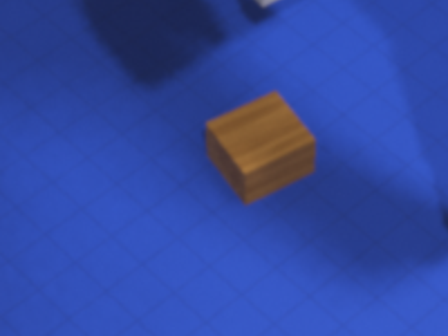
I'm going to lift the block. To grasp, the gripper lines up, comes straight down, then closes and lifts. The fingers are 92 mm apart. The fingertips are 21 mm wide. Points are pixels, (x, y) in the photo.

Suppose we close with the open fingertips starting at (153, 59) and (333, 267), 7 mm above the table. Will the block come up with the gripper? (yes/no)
yes
